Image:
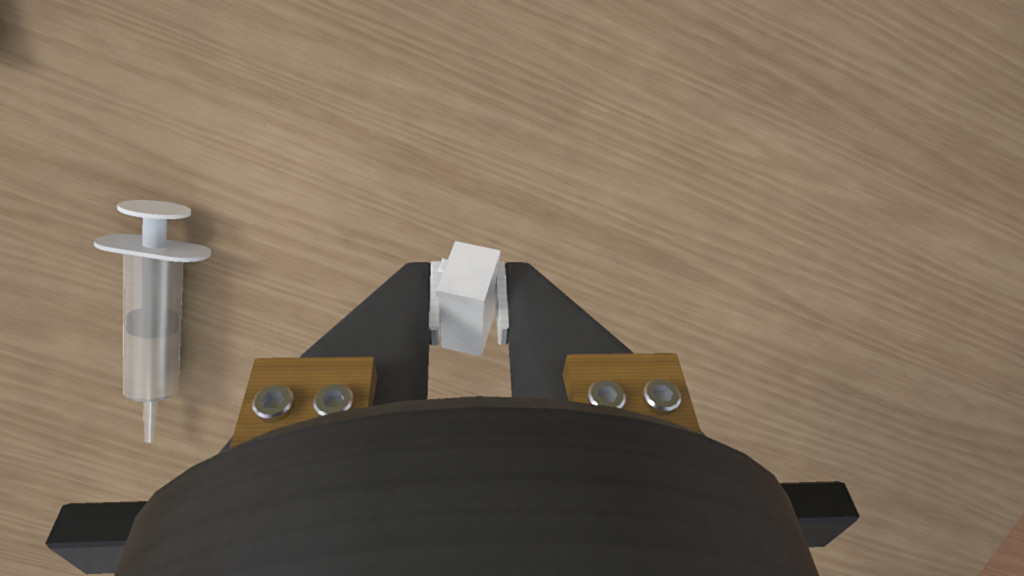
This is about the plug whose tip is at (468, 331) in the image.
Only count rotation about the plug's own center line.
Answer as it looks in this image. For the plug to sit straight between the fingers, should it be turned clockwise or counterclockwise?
counterclockwise
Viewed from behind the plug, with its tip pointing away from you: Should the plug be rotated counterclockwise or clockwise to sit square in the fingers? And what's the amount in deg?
16 degrees counterclockwise
